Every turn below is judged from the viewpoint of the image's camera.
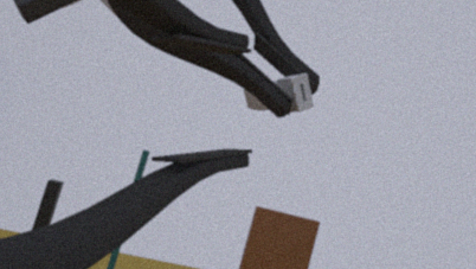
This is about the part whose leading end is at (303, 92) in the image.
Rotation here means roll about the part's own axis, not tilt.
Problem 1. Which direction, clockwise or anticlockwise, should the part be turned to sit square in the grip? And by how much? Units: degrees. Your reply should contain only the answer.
18° anticlockwise
